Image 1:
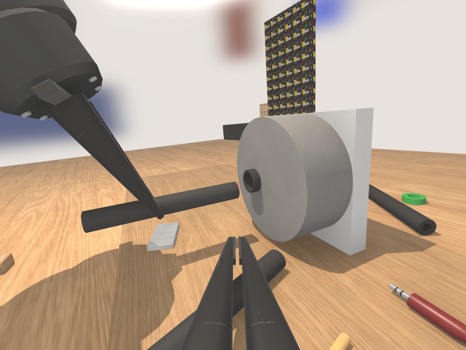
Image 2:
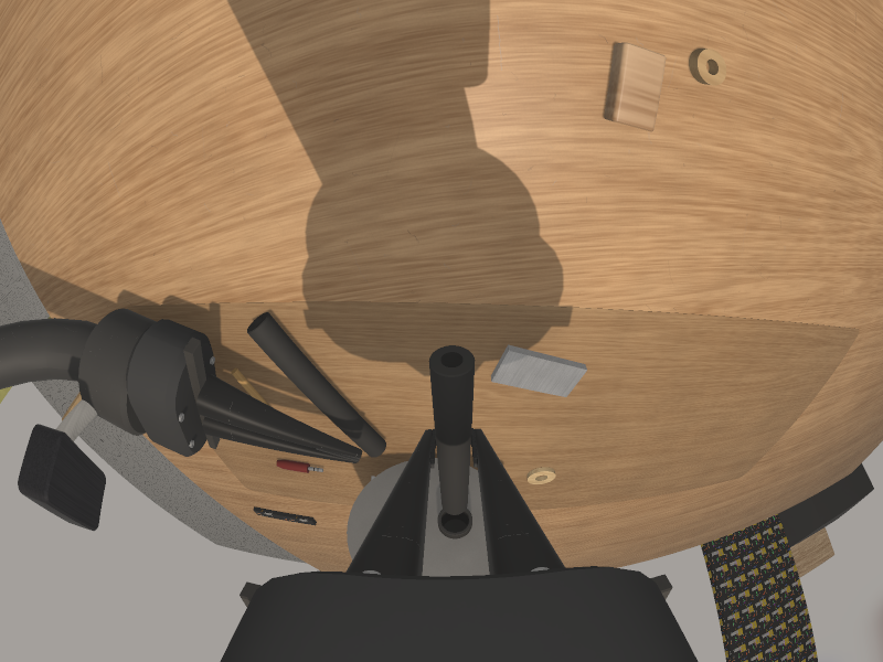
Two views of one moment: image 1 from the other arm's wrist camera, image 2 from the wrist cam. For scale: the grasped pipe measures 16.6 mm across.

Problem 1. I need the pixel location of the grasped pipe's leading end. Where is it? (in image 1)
(235, 189)
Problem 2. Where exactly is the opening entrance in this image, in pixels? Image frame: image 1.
(248, 181)
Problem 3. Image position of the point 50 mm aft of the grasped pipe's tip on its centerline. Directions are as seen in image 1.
(184, 200)
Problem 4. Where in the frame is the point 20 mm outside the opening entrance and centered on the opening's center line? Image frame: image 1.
(229, 185)
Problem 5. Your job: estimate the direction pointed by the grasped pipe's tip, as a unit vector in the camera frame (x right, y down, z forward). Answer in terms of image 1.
[0.90, -0.17, 0.39]
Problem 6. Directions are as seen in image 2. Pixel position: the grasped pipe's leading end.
(454, 503)
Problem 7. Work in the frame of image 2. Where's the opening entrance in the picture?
(455, 519)
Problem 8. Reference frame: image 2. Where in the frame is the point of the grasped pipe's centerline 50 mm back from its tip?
(454, 466)
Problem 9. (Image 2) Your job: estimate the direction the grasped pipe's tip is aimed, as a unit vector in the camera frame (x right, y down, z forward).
[0.02, 0.77, 0.64]
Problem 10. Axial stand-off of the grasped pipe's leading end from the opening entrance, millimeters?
14 mm
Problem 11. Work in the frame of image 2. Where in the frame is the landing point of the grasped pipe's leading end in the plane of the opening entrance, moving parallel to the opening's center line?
(454, 511)
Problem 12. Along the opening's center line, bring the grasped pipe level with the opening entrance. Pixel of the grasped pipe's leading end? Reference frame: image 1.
(248, 187)
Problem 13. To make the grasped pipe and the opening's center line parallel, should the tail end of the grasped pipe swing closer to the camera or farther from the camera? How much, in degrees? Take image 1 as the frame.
0 degrees
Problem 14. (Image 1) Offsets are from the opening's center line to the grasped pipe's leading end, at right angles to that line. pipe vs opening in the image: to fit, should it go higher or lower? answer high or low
high
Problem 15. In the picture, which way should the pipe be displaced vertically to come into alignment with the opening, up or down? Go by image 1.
Up
